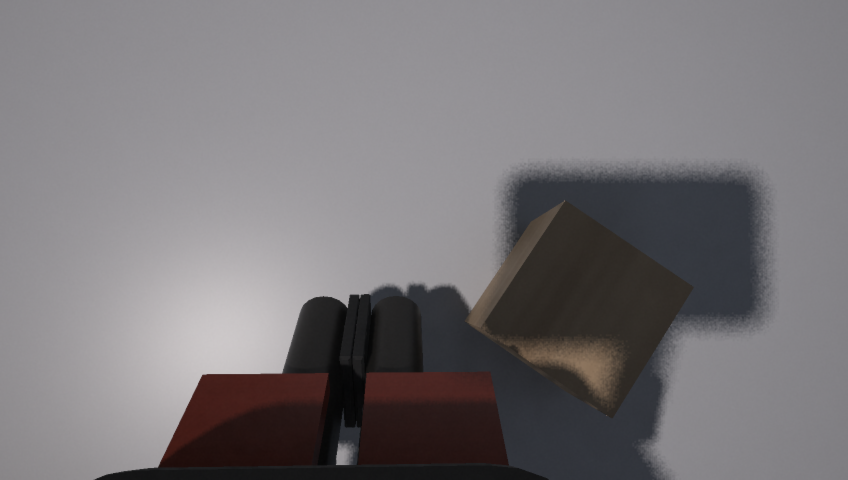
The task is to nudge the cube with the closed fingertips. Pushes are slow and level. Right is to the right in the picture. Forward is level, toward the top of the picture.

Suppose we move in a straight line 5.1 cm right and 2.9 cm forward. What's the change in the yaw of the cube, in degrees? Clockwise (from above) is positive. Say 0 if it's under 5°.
58
